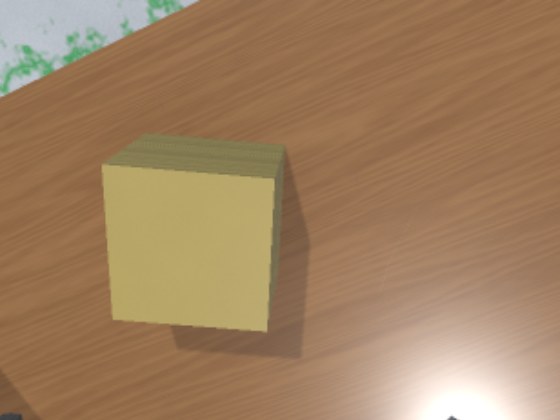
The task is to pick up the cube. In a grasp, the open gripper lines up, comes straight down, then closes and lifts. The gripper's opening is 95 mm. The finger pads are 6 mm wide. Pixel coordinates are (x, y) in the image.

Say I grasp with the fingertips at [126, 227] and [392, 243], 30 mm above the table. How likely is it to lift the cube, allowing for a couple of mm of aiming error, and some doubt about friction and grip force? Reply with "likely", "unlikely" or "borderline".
borderline
